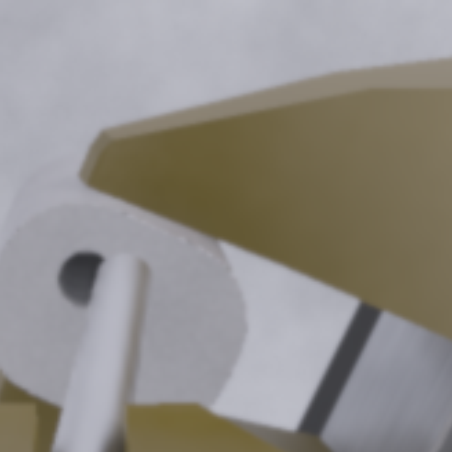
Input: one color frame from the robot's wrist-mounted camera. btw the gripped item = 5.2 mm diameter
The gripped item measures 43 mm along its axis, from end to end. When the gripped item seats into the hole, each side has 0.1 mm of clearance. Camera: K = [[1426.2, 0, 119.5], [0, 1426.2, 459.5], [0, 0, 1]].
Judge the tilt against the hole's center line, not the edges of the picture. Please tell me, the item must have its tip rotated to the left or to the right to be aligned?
To the left.
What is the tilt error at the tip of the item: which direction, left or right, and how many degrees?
Right, 7°
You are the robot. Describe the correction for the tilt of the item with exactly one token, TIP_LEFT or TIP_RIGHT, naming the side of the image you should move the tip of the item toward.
TIP_LEFT
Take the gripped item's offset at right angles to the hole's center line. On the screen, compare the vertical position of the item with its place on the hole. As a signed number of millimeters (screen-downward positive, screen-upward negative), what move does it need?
+1.6 mm
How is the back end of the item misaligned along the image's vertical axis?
Tilted down
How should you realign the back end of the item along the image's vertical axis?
Tilt it up
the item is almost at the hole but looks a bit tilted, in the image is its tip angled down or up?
its tip is angled up.
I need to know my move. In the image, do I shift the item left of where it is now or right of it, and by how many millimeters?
Left of it, 3.5 mm
